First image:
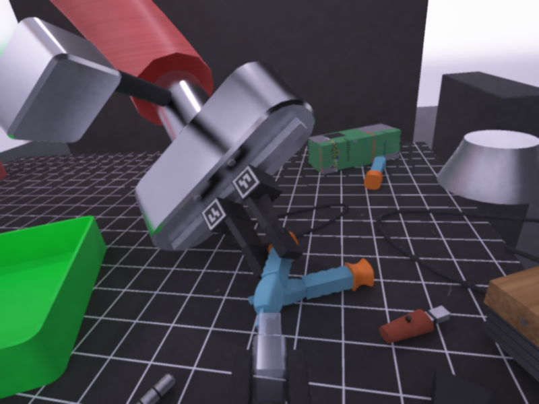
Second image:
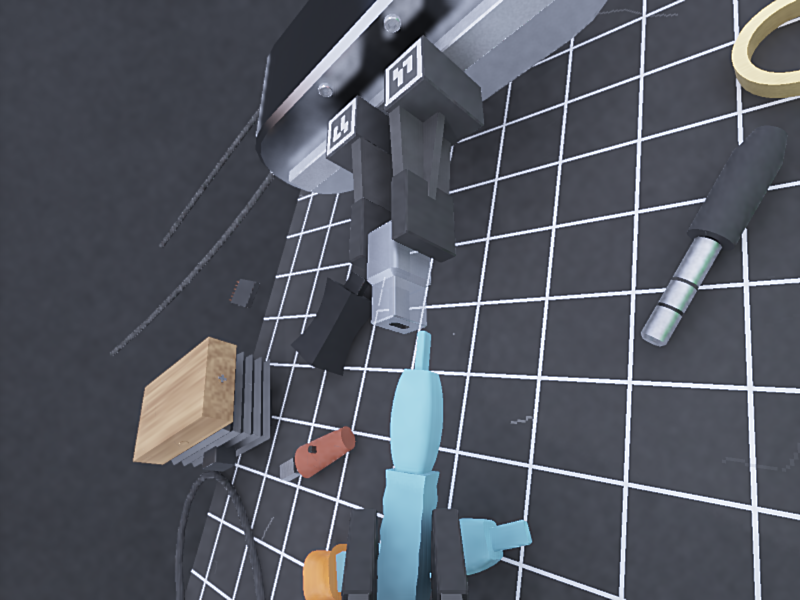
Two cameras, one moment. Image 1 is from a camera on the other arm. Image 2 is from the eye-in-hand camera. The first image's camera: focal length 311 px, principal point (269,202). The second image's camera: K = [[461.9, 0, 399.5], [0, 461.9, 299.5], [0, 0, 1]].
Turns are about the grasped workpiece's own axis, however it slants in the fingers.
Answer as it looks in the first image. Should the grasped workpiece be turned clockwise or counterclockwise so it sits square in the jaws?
Counterclockwise
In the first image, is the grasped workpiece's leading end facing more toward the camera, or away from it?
Toward
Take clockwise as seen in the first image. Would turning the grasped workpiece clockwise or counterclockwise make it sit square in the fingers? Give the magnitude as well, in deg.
Counterclockwise, 22°
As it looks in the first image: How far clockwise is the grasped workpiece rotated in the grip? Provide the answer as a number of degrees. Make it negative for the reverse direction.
22
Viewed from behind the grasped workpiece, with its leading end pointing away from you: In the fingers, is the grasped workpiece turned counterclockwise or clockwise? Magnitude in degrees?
Counterclockwise, 22°
